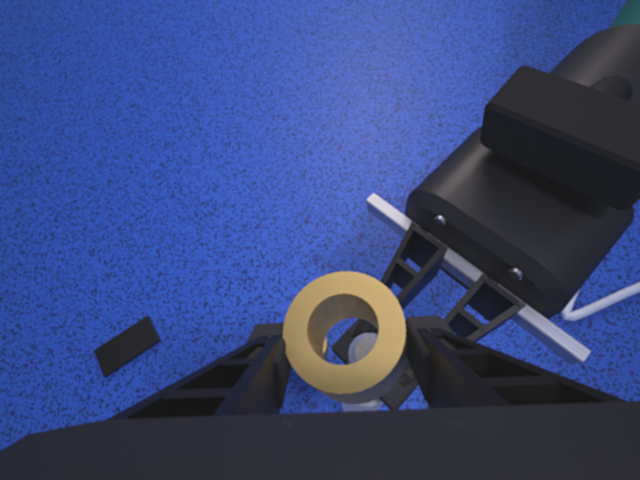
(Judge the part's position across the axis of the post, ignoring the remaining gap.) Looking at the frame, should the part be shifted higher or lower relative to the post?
Higher

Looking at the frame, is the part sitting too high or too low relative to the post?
Too low

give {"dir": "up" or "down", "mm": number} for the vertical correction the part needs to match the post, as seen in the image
{"dir": "up", "mm": 1.7}

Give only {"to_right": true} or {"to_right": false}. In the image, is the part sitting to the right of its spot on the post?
{"to_right": false}

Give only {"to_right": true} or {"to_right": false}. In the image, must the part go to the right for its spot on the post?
{"to_right": true}

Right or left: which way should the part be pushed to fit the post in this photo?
It should be pushed to the right.

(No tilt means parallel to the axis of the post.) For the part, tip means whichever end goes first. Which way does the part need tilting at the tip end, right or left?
Left

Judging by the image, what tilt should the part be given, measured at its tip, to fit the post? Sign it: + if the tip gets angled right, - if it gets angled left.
-8.2°

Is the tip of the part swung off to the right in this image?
Yes.
